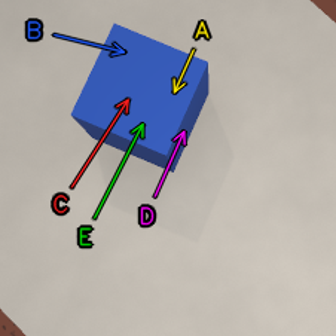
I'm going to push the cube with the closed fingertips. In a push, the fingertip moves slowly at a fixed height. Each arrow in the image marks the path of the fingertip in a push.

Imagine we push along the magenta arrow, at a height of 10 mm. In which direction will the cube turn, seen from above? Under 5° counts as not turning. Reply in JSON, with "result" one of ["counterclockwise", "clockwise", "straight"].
{"result": "counterclockwise"}
